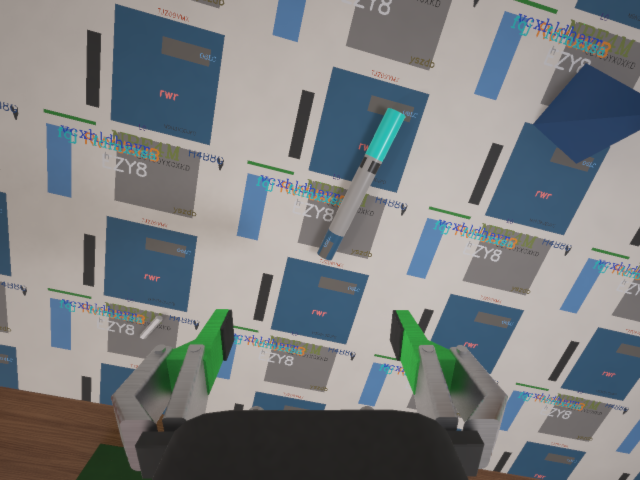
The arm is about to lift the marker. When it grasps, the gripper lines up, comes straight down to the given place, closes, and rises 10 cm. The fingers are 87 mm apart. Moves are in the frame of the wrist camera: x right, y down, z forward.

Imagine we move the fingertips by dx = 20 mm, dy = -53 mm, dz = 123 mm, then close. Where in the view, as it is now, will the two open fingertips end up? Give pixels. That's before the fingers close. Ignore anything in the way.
(290, 233) and (383, 234)

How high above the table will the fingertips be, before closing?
6 mm

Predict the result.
It's held firmly, and lifts cleanly.

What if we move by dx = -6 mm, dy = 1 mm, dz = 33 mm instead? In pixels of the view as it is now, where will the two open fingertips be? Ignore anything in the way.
(237, 313) and (370, 313)

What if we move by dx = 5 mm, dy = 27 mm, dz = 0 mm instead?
(242, 373) and (399, 373)

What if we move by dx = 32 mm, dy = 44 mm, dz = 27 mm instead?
(295, 383) and (432, 383)

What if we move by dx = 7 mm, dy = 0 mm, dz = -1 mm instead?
(245, 325) and (404, 325)
